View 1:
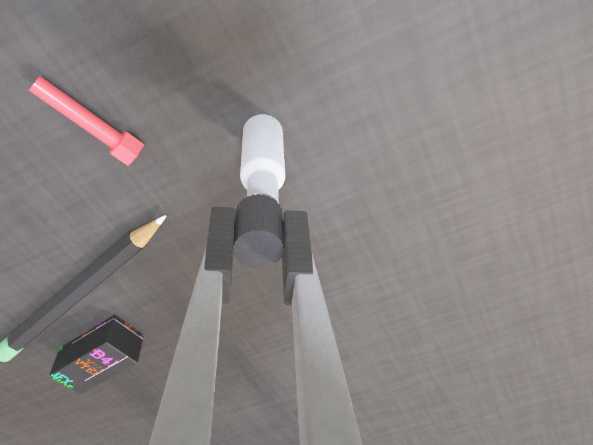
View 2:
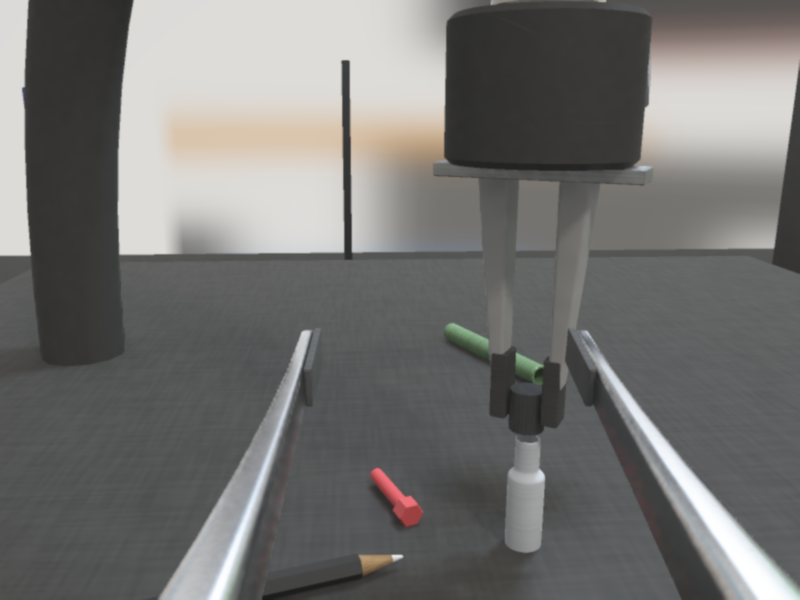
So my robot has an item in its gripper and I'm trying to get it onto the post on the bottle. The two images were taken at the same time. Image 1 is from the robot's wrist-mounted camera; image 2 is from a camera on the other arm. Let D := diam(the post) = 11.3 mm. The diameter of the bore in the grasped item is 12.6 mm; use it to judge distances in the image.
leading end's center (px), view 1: (258,213)
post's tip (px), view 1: (262,206)
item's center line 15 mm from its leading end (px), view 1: (258,241)
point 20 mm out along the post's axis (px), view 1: (262,242)
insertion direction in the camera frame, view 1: [-0.05, -0.61, 0.79]
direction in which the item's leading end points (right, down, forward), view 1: [-0.05, -0.61, 0.79]
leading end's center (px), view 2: (526,428)
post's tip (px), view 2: (528,438)
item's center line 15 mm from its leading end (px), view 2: (527,397)
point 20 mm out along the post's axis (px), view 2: (530,397)
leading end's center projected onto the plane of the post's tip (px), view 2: (525,437)
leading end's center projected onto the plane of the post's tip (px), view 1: (259,205)

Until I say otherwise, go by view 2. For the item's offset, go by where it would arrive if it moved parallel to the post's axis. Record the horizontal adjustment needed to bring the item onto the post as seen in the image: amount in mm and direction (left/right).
1.2 mm right

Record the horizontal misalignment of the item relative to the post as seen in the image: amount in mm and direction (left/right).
1.2 mm left
